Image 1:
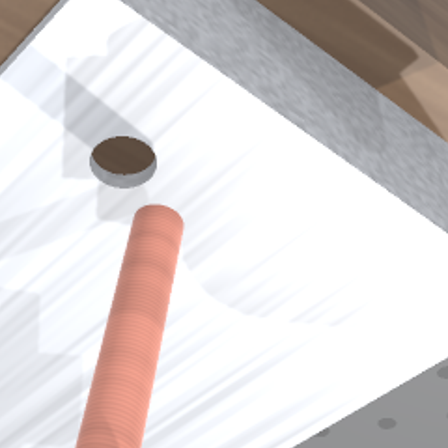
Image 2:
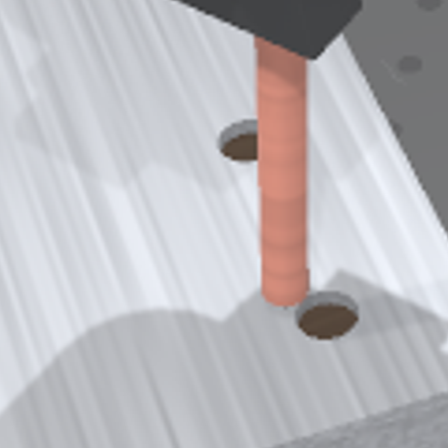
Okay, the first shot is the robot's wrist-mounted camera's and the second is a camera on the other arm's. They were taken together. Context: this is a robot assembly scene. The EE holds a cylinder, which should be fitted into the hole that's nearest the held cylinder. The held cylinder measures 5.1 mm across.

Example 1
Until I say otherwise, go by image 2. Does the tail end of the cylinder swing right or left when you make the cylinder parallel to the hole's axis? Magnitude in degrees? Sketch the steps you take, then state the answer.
Tip at [285, 295]
20 mm back along its center line: [282, 146]
If it were straight, that would be at [267, 164]
The difference has a component of 17.2 px right
At about 10.1 px/mm, that's 17.2 / 10.1 = 1.7 mm
Its tail end leans asin(1.7 / 20) = 5° that way, so its tip points left
Final answer: left, 5°

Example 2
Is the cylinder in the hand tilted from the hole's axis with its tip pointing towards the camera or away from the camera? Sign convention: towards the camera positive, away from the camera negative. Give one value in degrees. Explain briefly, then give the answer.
If it were straight, the cylinder would be seen about 41° from end-on
It's seen about 48° from end-on
Its tail end leans 48 - 41 = 7° away from the camera, so its tip points towards the camera
Final answer: 7

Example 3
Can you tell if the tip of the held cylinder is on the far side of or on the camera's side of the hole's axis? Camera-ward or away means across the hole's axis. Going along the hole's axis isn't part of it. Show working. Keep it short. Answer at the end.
Image 2: tip at [285, 295], hole at [326, 314]
Image 1: tip at [159, 218], hole at [123, 162]
Let g be the gap along the axis, d the offset away from image 2's camera, and s the offset to the right in image 2
s ≈ -4.2 mm
In image 2 it looks 2.5 mm out along the axis: 0.64 g + 0.77 d + 0.01 s = 2.5
In image 1 it looks 3.9 mm across the axis (right is positive): -0.78 d - 0.63 s = 3.9
Solving: g = 5.9 mm, d = -1.6 mm
Final answer: camera's side

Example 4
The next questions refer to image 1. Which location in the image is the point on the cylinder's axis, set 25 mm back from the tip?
[114, 421]

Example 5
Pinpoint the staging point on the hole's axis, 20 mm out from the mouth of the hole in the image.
[116, 304]

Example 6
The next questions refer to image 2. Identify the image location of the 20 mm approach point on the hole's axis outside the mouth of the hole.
[312, 188]

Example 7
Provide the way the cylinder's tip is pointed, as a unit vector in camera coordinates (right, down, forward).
[-0.01, 0.73, 0.69]

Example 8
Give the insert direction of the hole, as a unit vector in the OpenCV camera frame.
[0.06, 0.63, 0.77]

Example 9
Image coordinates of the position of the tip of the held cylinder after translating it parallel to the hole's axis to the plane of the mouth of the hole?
[289, 330]

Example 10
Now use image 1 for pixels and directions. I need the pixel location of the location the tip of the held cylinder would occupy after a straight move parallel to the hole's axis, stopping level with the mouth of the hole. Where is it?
[159, 181]

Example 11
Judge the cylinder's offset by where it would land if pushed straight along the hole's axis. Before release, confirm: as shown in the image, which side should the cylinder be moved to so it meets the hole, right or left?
Left

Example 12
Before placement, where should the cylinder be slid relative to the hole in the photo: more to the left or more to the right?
It should be slid more to the left.

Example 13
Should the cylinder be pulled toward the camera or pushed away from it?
pulled
